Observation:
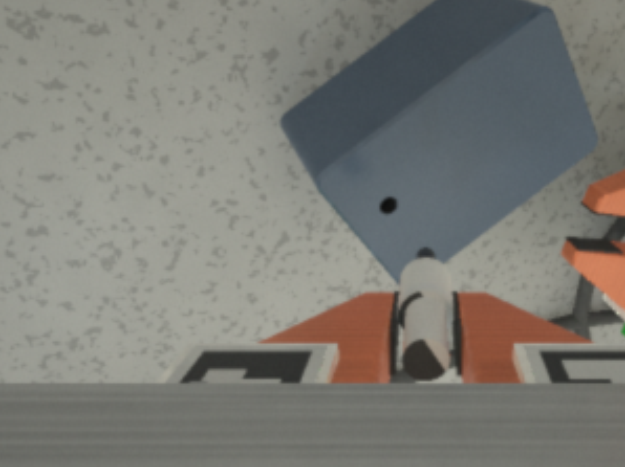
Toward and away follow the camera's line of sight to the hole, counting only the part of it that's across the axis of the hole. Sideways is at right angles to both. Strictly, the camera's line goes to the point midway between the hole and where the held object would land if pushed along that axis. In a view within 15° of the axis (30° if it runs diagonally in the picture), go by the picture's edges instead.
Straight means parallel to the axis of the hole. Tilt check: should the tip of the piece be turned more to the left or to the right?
left

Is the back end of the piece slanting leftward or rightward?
It slants leftward.

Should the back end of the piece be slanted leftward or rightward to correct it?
It should be slanted rightward.

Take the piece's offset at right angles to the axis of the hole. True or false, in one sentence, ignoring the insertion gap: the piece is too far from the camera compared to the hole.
True, it is too far from the camera.

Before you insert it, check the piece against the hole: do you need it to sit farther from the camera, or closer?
Closer

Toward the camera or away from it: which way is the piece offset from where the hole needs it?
Away

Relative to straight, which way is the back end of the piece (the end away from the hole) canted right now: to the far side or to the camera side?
Camera side
